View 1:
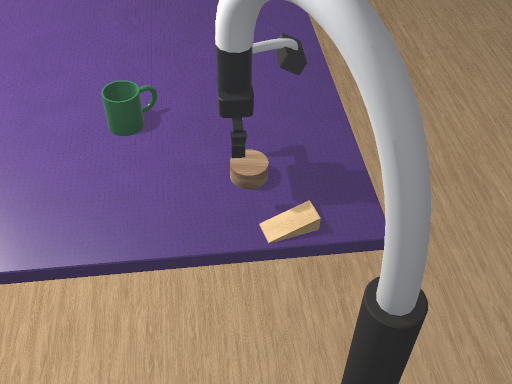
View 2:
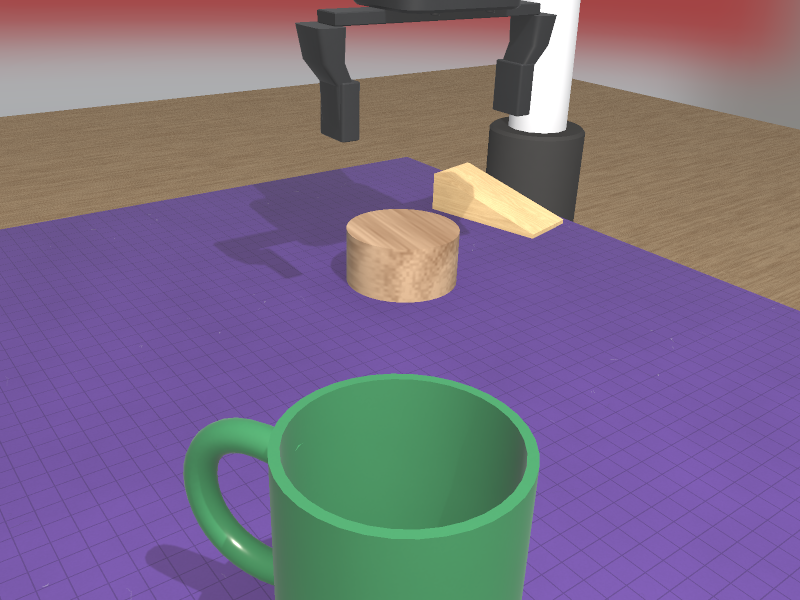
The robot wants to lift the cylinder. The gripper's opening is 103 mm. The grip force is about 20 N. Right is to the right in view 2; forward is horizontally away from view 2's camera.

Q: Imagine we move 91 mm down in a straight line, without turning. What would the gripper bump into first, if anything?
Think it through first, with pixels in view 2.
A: Path of the gripper's tip: (431, 123) to (423, 280)
Height above the table: 98 mm to 8 mm
Nothing is in the way.
Answer: Nothing
